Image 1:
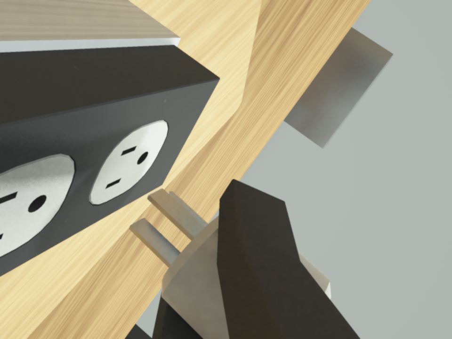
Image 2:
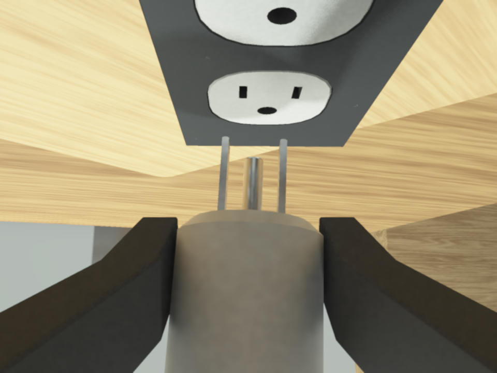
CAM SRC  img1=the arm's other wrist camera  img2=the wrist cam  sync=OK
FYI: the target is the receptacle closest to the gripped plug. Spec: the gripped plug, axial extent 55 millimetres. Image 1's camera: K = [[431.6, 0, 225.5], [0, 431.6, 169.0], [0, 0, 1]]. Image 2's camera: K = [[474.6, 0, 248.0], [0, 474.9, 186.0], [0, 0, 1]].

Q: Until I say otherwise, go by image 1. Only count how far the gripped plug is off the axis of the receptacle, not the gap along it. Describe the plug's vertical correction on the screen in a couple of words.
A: Move it up
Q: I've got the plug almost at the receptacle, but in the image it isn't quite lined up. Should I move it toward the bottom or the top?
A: top
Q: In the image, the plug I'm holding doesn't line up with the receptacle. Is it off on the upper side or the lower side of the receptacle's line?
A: lower
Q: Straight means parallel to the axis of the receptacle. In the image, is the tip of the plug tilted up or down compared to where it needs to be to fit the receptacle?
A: up
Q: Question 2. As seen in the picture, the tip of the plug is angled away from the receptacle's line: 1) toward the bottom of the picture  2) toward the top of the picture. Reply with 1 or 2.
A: 2
